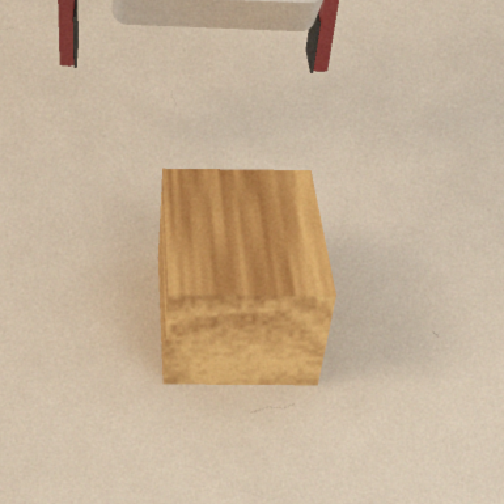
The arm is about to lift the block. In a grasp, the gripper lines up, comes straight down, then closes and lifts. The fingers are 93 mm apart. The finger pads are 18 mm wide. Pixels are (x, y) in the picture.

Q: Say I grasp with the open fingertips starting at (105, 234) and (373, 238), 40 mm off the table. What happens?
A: It's held firmly, and lifts cleanly.
